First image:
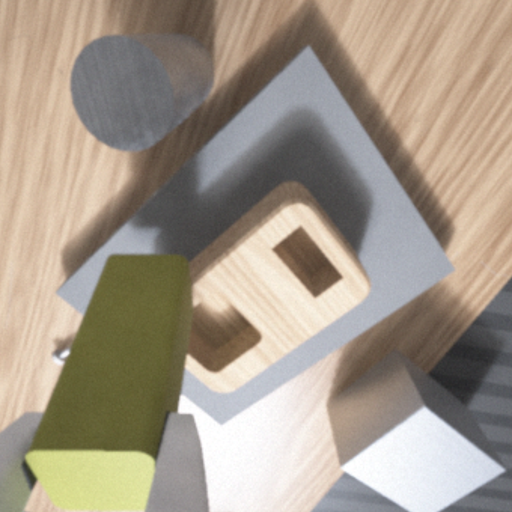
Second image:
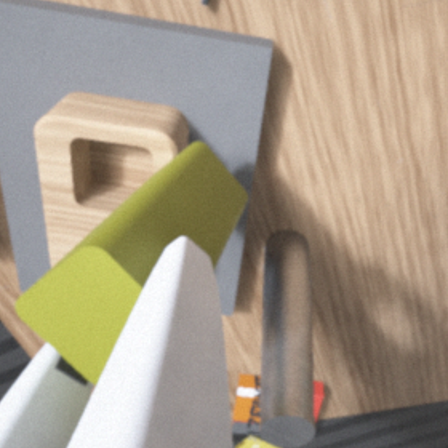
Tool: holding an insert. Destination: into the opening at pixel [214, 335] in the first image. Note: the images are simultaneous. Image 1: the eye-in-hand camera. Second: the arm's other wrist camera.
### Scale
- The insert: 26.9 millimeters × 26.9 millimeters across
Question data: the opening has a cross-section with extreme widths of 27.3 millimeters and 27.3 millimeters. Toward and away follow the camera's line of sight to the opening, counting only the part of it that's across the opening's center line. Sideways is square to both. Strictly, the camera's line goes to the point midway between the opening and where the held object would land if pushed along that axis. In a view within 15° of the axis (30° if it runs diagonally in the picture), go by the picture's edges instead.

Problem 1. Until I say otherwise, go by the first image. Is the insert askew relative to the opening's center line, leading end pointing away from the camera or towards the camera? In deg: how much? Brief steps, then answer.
Leading end at (152, 287)
50 mm back along its center line: (121, 404)
If it were straight, that would be at (118, 376)
The difference has a component of 28.7 px away from the camera
At about 2.99 px/mm, that's 28.7 / 2.99 = 9.6 mm
Its back end leans asin(9.6 / 50) = 11° that way, so its leading end points towards the camera
Answer: towards, 11°
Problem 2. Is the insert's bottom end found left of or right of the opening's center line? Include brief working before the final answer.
Leading end at (152, 287), opening at (214, 335)
Gap along the axis ≈ 2.9 mm
Pushed straight in, it lands at (153, 283)
Its miss has a component of 71.0 px left
Scale that way ≈ 2.82 px/mm
Offset = 71.0 / 2.82 = 25.2 mm
Answer: left
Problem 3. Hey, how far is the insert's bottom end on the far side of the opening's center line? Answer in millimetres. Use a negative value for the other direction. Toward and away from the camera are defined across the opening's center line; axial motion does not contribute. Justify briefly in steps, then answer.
The first image: leading end at (152, 287), opening at (214, 335)
The second image: leading end at (197, 190), opening at (112, 178)
Let g be the gap along the axis, d the offset away from the first image's camera, and s the offset to the right in the first image
s ≈ -25.2 mm
In the first image it looks -14.1 mm out along the axis: 0.53 g + 0.84 d + 0.12 s = -14.1
In the second image it looks -10.4 mm out along the axis: 0.57 g - 0.4 d + 0.72 s = -10.4
Solving: g = 3.0 mm, d = -15.1 mm
Answer: -15.1
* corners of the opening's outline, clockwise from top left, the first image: (162, 332), (216, 288), (266, 338), (213, 376)
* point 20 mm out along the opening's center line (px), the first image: (211, 366)
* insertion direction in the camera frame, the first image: [-0.02, -0.55, 0.83]
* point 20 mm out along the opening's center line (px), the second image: (92, 210)
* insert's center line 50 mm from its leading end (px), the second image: (141, 264)
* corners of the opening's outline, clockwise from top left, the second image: (68, 135), (153, 148), (152, 216), (74, 205)
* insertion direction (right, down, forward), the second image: [0.00, -0.54, 0.84]
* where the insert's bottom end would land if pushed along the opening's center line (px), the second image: (199, 186)
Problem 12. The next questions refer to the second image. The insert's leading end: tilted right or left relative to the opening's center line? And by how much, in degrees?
right, 10°
